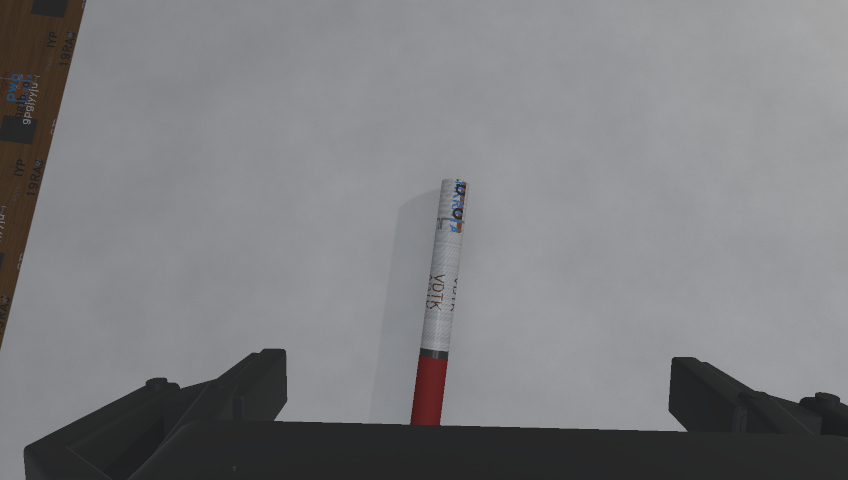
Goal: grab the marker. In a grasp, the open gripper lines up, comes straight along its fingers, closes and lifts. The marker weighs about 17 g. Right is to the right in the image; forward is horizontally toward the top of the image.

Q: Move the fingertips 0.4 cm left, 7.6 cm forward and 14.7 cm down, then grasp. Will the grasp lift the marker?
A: Yes

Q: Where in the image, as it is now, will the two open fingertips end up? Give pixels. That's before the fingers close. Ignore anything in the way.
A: [357, 212] and [546, 214]

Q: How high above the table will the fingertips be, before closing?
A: 0.8 cm
